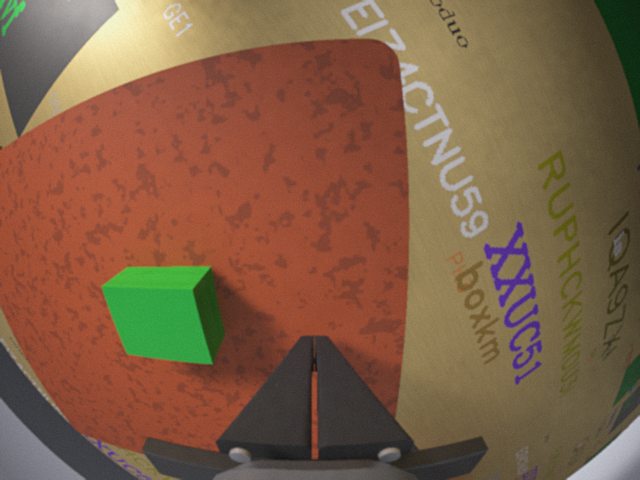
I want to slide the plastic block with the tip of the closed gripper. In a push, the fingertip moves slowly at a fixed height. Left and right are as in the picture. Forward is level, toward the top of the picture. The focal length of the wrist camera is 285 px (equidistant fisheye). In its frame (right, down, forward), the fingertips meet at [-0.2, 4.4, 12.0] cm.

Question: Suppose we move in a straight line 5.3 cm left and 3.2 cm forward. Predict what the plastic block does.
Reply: It slides, and turns counterclockwise by about 30° (seen from above).
